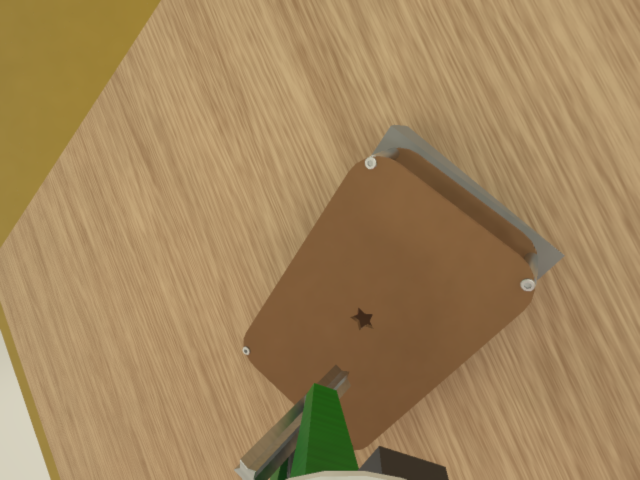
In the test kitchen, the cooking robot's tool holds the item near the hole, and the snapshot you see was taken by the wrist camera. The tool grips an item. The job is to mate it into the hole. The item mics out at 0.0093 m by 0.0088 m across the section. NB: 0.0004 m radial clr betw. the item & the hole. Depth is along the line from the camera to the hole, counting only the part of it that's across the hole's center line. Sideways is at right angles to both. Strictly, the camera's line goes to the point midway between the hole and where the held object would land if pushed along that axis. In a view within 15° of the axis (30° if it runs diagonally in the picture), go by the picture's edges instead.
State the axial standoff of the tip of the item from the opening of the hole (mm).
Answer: 27.3 mm
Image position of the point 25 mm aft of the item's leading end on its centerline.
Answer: (302, 417)
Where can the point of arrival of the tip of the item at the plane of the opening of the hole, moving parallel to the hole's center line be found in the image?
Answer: (368, 338)
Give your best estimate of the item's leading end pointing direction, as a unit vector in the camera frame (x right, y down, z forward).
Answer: [0.53, -0.27, 0.80]
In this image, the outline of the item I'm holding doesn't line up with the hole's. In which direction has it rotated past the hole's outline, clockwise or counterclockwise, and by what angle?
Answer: Counterclockwise, 5°.
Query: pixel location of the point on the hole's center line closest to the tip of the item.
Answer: (334, 354)
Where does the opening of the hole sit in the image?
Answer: (362, 319)
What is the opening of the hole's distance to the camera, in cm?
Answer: 18.0 cm
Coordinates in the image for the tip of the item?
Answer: (341, 376)
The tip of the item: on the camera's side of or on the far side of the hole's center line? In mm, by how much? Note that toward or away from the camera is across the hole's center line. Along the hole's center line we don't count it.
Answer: far side, 5.9 mm
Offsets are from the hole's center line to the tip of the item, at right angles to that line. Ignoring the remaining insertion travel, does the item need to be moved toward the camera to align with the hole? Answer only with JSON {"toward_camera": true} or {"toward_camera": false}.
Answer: {"toward_camera": true}
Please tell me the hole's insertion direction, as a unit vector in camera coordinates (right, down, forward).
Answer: [0.46, -0.30, 0.84]
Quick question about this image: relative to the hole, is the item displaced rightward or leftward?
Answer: It's displaced rightward.
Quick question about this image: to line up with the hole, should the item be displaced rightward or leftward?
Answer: It should be displaced leftward.
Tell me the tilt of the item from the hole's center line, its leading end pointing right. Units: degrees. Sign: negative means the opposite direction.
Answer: 5
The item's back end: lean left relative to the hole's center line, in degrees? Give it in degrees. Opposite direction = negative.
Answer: 5
